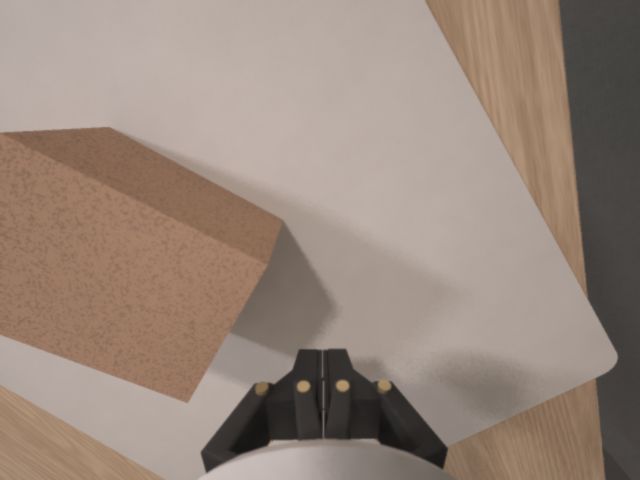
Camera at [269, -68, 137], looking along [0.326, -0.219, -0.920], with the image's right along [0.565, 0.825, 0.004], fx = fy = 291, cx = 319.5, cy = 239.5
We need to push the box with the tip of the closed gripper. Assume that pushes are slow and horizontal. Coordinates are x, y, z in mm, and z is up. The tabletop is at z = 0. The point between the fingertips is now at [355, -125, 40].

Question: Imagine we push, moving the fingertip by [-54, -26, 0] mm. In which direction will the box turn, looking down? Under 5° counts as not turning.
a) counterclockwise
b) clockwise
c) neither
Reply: c
